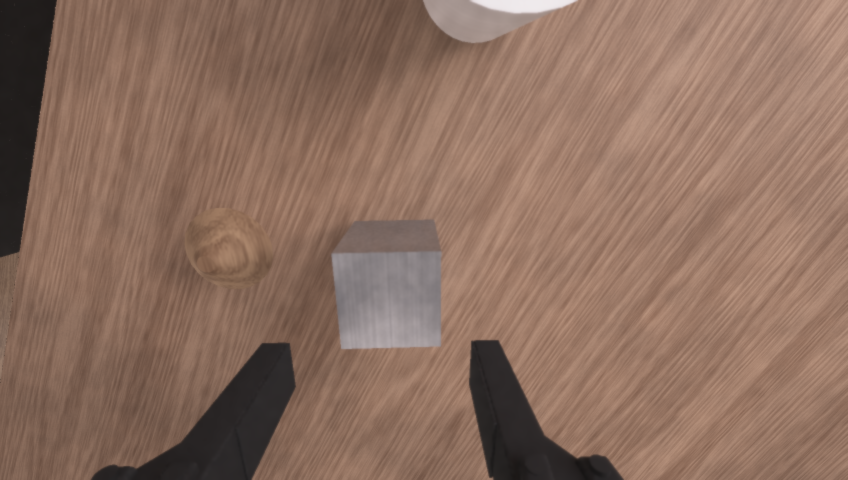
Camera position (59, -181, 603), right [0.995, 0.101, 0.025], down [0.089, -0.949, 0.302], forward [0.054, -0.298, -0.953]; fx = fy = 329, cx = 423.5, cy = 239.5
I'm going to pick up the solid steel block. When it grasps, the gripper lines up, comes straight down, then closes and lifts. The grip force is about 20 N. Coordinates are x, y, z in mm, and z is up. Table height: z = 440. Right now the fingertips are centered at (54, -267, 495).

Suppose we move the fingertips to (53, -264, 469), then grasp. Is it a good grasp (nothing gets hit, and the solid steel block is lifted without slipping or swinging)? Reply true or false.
true

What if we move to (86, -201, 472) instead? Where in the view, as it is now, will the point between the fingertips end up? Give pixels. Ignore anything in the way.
(478, 194)

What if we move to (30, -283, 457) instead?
(340, 337)

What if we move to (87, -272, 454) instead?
(453, 324)

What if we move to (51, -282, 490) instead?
(372, 384)
